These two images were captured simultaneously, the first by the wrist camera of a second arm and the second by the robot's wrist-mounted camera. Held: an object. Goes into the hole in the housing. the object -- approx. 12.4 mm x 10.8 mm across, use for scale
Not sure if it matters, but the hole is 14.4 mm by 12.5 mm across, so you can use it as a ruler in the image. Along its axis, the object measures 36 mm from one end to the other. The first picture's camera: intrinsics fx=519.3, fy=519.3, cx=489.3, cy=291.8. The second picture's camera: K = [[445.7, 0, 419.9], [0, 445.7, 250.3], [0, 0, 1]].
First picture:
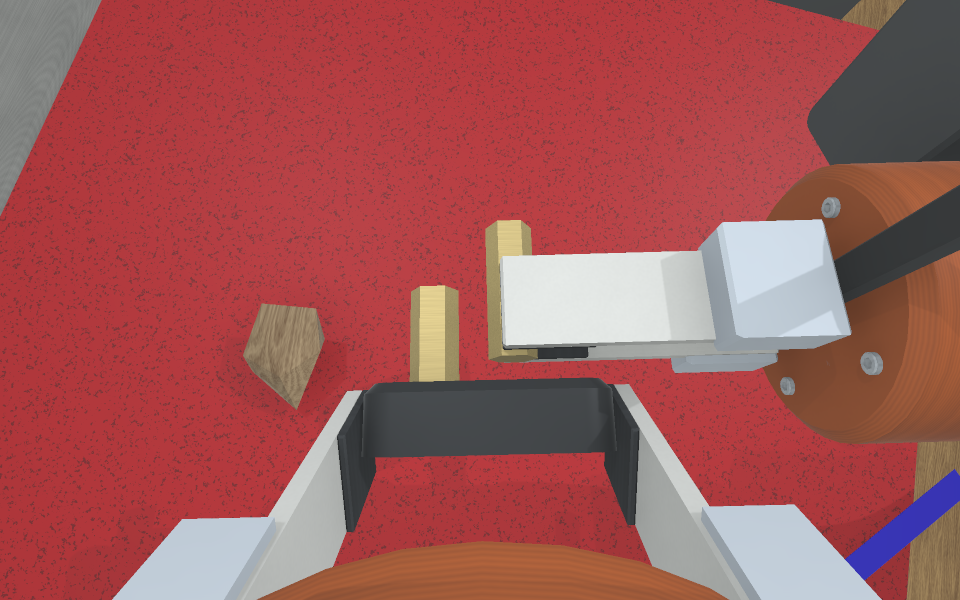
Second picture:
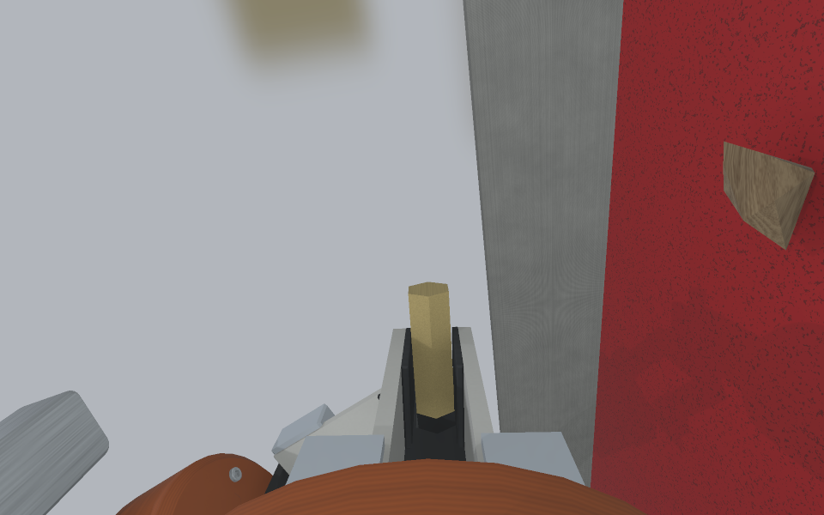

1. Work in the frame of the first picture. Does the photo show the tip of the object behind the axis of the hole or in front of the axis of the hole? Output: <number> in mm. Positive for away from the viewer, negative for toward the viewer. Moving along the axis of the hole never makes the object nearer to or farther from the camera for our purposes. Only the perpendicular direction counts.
0.2
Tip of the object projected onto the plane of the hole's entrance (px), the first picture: (514, 383)
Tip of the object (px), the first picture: (513, 358)
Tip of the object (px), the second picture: (435, 405)
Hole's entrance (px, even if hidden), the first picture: (502, 384)

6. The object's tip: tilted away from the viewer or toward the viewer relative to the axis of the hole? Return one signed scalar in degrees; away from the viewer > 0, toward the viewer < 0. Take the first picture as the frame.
-3

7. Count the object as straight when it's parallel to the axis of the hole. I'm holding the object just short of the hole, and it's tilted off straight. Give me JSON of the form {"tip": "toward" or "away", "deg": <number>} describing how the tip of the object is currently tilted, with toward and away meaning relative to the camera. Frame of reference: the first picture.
{"tip": "toward", "deg": 3}
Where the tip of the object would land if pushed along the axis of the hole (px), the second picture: (437, 424)
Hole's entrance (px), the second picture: (437, 418)
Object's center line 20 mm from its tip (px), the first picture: (510, 283)
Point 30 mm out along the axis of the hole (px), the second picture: (426, 325)
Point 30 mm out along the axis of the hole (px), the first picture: (499, 269)
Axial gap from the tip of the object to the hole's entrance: 6.2 mm

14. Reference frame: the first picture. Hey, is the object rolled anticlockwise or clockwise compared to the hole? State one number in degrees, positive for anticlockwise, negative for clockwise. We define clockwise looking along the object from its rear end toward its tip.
1

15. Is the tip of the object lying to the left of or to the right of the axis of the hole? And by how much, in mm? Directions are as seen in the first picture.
Right, 2.9 mm

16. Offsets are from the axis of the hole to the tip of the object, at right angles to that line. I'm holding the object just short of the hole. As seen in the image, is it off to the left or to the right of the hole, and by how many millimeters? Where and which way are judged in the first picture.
To the right, 2.9 mm
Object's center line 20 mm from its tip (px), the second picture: (431, 342)

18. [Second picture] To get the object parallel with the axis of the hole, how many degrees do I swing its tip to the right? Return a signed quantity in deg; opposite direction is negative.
3
